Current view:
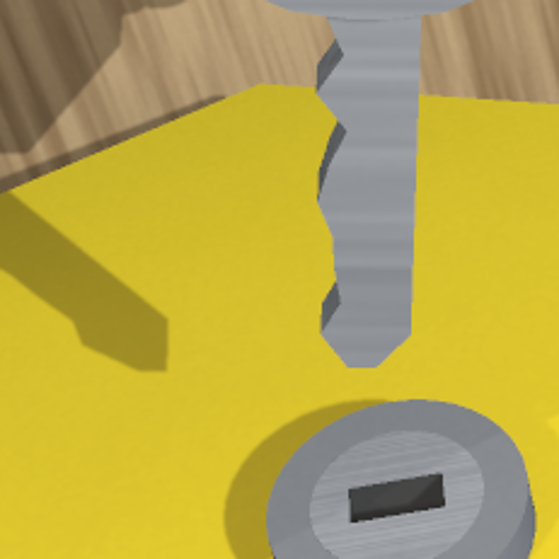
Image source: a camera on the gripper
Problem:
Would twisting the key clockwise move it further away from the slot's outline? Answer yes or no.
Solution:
Yes
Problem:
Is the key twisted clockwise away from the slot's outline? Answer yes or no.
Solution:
Yes
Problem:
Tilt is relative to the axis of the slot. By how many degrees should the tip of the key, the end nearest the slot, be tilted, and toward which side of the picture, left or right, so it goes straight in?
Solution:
10° to the right
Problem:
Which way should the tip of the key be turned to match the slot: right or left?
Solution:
Right
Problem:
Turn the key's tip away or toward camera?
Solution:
toward
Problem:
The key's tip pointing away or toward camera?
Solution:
away
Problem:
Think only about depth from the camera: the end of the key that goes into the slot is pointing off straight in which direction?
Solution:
Away from the camera
